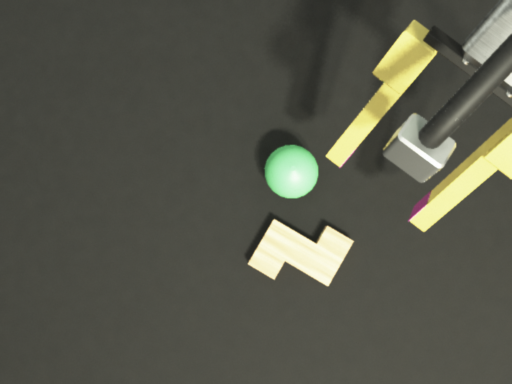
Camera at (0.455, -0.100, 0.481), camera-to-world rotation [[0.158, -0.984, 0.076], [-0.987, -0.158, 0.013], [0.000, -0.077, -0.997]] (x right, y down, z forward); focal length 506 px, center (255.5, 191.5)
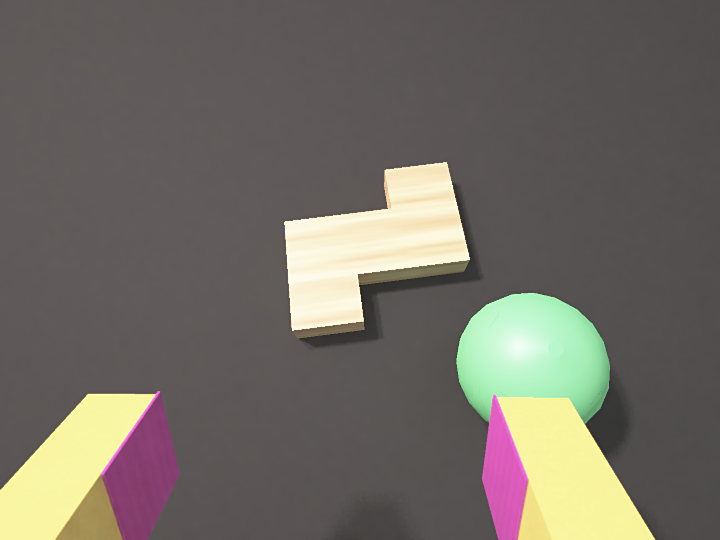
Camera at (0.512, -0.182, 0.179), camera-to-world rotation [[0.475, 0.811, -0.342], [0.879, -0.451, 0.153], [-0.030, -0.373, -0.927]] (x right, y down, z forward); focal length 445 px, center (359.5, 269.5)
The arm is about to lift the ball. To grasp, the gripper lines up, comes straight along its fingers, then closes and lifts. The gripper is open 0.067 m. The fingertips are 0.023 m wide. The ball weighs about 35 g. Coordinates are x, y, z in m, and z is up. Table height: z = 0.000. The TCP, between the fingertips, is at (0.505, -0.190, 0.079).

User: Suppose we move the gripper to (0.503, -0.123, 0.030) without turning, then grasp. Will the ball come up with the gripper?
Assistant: Yes

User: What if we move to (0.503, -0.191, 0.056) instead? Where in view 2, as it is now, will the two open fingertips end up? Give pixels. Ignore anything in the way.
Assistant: (200, 431) and (457, 434)

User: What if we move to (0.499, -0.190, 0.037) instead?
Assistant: (222, 421) and (443, 423)

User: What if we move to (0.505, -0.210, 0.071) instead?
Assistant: (100, 481) and (401, 486)

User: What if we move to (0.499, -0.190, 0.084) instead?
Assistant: (150, 406) and (475, 409)
